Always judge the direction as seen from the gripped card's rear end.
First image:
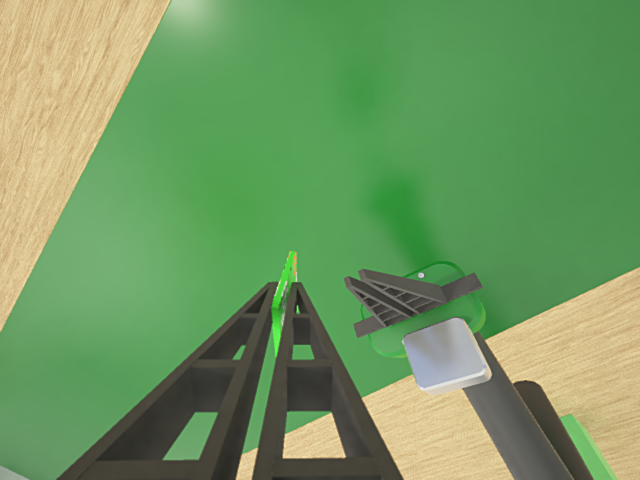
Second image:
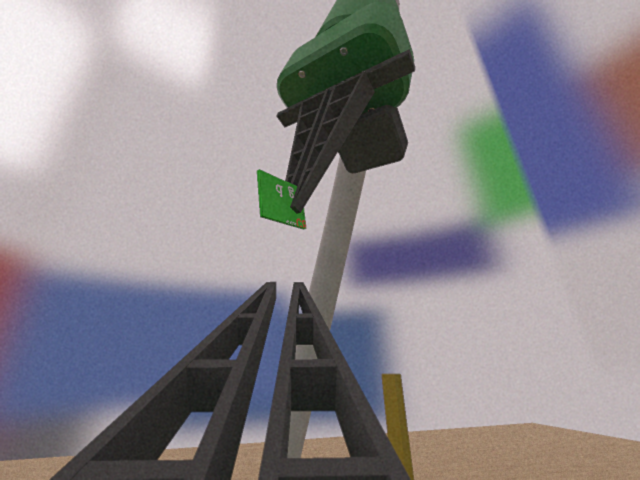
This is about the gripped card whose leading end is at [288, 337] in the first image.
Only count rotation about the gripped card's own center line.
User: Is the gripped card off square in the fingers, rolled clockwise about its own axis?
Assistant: Yes
